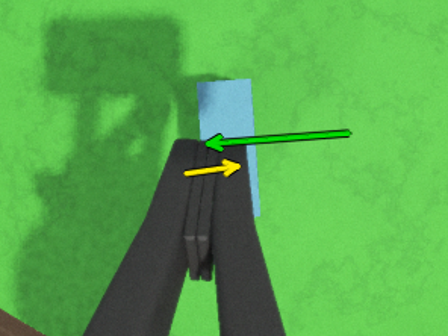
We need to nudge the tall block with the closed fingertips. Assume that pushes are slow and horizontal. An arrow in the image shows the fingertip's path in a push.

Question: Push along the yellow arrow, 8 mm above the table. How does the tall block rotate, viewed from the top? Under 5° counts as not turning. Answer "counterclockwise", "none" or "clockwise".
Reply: counterclockwise

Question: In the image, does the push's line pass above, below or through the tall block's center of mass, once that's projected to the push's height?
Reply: Below it

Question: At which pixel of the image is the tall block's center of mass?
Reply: (233, 139)

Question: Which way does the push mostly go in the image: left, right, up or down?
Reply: right

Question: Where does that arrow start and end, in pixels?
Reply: From (186, 173) to (237, 166)
